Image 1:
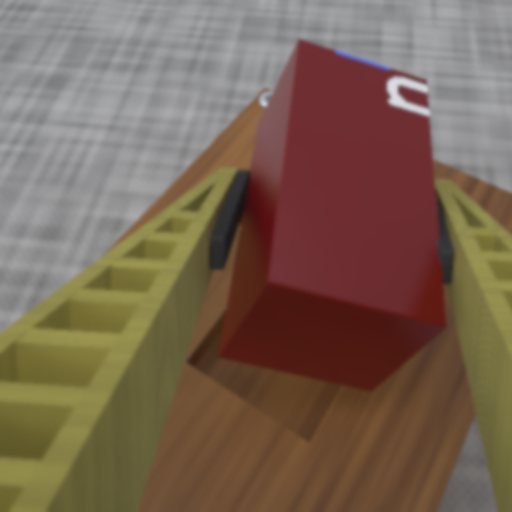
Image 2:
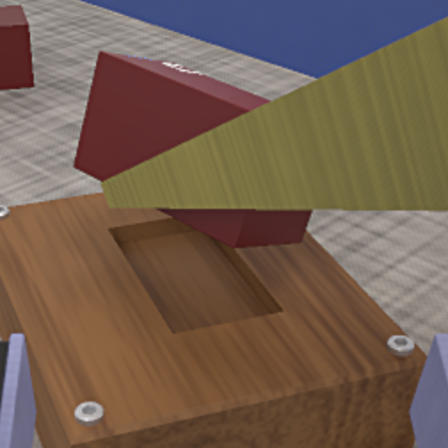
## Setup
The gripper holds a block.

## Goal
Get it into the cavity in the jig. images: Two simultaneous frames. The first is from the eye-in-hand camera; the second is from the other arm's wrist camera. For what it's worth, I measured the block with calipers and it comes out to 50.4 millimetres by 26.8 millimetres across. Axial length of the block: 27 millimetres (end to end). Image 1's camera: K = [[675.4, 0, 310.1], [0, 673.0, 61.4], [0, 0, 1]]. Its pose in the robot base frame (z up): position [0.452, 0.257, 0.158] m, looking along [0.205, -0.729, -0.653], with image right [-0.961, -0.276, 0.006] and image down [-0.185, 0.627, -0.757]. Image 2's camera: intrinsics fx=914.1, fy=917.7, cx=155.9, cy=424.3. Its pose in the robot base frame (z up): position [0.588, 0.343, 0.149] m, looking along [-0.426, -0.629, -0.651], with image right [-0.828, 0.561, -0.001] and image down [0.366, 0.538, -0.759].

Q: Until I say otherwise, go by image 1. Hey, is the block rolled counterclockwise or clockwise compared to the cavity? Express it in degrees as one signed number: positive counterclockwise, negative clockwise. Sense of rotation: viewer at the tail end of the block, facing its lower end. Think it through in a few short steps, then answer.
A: Across its lower end, its midline runs from [240, 224] to [371, 258]
Matched to the cavity, that would run from [252, 198] to [364, 285]
So it's rolled about 27° counterclockwise
So: 27

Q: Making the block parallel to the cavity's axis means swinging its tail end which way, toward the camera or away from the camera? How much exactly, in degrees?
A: away, 3 degrees

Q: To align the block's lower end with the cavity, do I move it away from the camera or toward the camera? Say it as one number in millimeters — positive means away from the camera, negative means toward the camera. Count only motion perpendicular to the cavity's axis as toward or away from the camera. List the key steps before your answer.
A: Image 1: lower end at [307, 241], cavity at [316, 291]
Image 2: lower end at [185, 205], cavity at [190, 267]
Let g be the gap along the axis, d the offset away from image 1's camera, and s the offset to the right in image 1
s ≈ -1.9 mm
In image 1 it looks 9.1 mm out along the axis: 0.51 g + 0.86 d + 0.01 s = 9.1
In image 2 it looks 14.3 mm out along the axis: 0.86 g + 0.32 d + 0.4 s = 14.3
Solving: g = 17.4 mm, d = 0.3 mm
So: -0.3

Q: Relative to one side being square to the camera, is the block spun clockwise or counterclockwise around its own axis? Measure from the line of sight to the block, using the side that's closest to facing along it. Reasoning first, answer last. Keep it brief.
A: Across its lower end, its midline runs from [240, 224] to [371, 258]
Square to the camera, that would run from [251, 200] to [365, 284]
So it's rolled about 26° counterclockwise
So: counterclockwise
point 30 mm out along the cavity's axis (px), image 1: [318, 202]
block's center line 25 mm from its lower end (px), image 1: [358, 167]
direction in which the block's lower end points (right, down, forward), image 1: [-0.34, 0.67, 0.66]
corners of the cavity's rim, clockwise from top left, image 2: [107, 228], [204, 212], [284, 311], [172, 333]
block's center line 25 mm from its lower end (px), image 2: [216, 96]
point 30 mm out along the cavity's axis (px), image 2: [193, 151]
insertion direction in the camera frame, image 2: [0.00, 0.76, 0.65]
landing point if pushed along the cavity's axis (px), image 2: [184, 269]
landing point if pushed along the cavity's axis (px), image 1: [307, 290]
